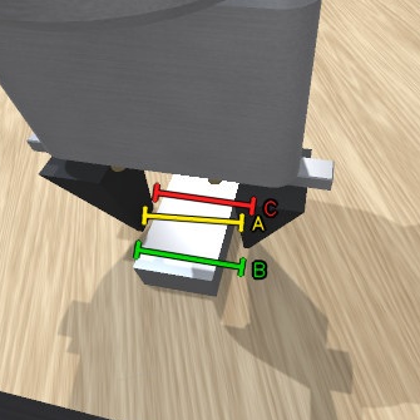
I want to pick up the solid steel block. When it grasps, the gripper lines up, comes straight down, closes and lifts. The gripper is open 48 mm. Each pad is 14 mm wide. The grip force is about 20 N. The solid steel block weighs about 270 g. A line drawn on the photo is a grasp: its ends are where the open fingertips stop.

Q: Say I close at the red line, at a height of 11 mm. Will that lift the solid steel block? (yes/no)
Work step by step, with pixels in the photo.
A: Open fingertips: (156, 192) and (252, 206)
Way in: clear.
The fingers overlap it by 5 mm from their tips.
Width at the pads: 32 mm
Once gripped, the pads press on it head-on.
Weight: about 270 g
Center of mass: (197, 219), 10 mm horizontally from the middle of where it's gripped
The pads can hold that.
Answer: yes
